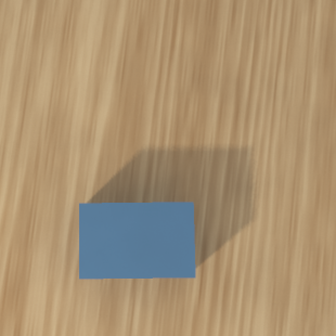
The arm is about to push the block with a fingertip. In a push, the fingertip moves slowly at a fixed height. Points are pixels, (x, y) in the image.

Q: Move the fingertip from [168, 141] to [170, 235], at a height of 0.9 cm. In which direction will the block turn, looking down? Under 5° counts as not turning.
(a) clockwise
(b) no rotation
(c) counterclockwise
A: a
